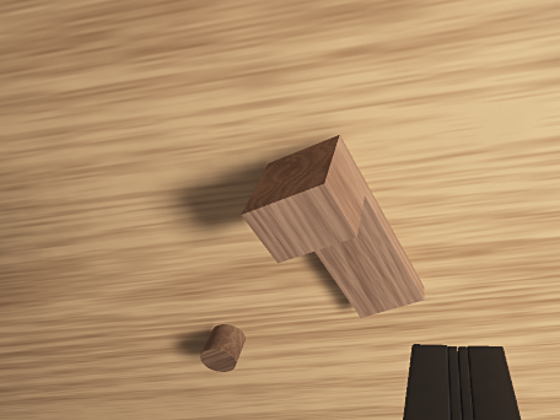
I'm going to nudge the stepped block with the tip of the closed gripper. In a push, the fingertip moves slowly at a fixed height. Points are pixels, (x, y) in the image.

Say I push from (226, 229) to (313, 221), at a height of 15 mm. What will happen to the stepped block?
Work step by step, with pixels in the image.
In the image, it goes mostly right.
The center of mass is at (333, 223). Projected to the push's height, it's at (334, 218).
The push's line passes through the center of mass.
Pushing right, through the center of mass, slides it with almost no turn.
Answer: It slides along with almost no turn.
